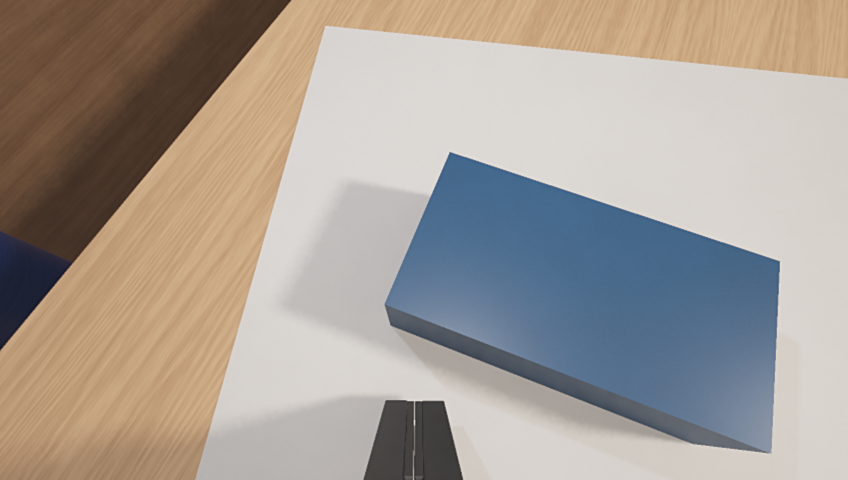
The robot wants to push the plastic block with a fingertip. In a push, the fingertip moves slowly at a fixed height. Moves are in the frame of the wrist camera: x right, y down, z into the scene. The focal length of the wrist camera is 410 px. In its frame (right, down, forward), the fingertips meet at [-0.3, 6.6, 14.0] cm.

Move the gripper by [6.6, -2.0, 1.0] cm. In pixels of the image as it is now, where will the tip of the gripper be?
[594, 364]

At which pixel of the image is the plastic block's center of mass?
[569, 296]

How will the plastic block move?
It slides, and turns counterclockwise by about 20° (seen from above).

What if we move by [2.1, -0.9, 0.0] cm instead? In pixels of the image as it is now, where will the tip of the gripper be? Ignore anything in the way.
[475, 407]
